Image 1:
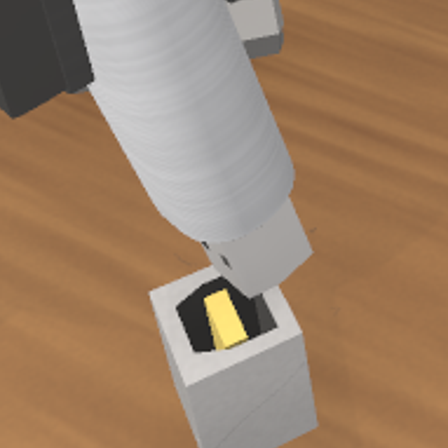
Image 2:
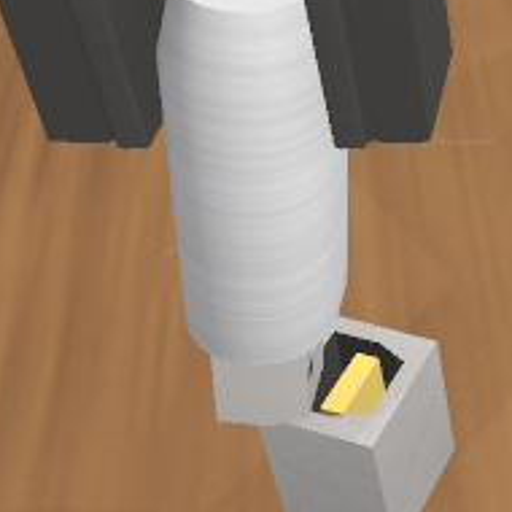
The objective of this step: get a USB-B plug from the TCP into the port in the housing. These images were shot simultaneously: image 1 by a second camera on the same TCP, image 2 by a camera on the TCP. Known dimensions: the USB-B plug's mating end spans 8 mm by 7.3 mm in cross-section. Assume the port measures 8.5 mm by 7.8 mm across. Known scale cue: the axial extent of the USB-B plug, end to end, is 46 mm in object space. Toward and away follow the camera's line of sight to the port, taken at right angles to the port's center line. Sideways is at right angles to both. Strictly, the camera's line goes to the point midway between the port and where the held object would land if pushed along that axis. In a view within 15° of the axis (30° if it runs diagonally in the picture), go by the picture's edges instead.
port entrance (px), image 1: (224, 312)
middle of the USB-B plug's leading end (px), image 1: (261, 259)
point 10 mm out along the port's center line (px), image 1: (208, 242)
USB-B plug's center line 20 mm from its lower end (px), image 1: (197, 129)
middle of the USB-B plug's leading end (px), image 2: (273, 387)
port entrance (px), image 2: (348, 376)
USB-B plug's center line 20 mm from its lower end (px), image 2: (265, 229)
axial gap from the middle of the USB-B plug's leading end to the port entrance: 0.8 mm
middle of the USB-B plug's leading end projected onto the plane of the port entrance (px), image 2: (275, 393)
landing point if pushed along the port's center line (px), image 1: (262, 264)
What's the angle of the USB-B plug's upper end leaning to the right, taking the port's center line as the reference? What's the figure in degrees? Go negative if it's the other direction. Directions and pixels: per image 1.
-9.5
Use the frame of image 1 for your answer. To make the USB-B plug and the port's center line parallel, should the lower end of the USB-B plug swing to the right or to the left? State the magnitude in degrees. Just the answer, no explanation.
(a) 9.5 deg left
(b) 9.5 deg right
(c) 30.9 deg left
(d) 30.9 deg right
a
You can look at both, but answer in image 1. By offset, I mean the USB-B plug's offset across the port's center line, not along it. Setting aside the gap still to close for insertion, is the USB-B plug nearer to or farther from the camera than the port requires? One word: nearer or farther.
farther
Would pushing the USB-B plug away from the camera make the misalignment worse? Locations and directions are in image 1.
Yes
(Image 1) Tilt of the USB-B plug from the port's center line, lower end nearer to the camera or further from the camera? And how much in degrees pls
2.1 deg further
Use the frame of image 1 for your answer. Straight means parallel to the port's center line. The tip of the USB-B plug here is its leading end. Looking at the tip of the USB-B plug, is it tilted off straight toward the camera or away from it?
Away
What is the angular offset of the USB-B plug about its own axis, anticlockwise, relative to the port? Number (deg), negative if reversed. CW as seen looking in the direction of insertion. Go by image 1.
17.6
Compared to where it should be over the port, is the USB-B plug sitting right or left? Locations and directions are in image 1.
right
